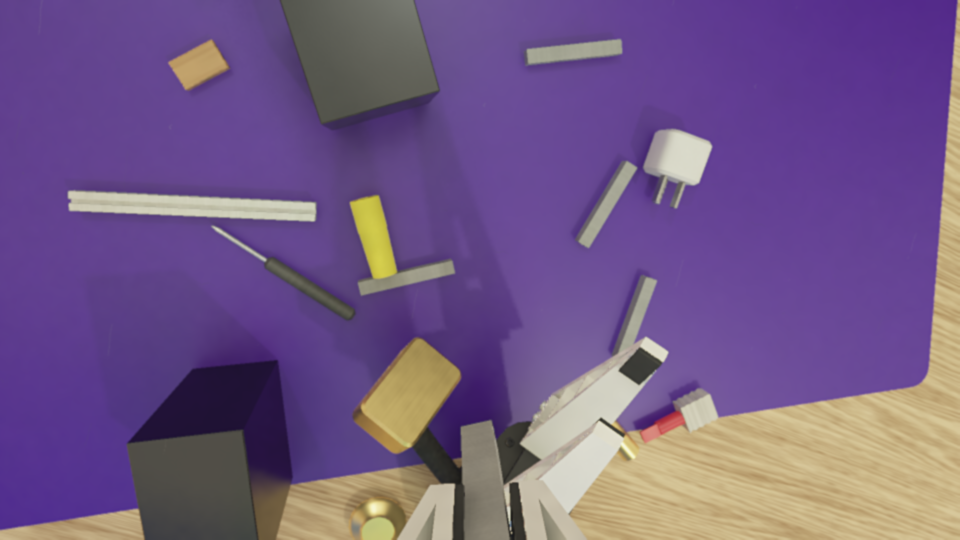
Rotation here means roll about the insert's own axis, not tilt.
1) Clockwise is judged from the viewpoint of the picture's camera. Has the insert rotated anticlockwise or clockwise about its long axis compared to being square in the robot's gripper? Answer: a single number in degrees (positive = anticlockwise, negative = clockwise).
9
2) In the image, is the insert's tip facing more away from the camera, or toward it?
Away
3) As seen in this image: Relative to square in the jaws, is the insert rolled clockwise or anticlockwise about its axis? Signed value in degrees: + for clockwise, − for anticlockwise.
-9
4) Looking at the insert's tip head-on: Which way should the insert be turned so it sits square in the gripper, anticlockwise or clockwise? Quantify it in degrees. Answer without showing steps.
Anticlockwise, 9 degrees
